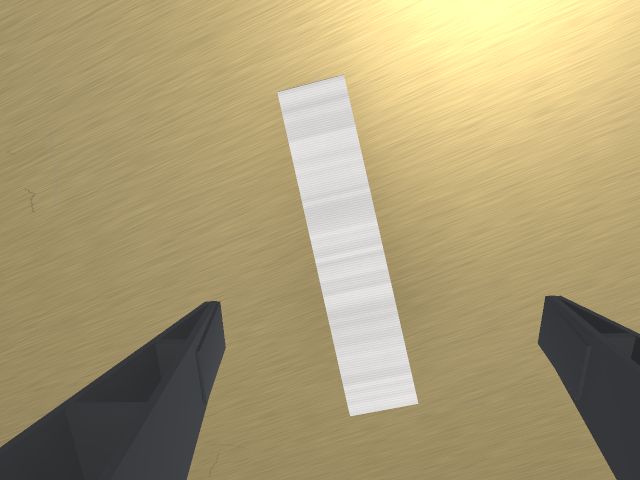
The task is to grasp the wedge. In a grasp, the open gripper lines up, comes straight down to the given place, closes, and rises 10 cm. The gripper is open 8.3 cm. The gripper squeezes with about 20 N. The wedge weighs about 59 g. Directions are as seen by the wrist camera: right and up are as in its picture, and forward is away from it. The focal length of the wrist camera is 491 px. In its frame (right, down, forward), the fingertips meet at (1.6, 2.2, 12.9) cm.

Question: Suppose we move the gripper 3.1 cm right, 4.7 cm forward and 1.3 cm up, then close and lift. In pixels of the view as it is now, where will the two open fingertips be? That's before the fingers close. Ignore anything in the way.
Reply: (335, 266) and (569, 262)

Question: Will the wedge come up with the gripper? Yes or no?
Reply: No
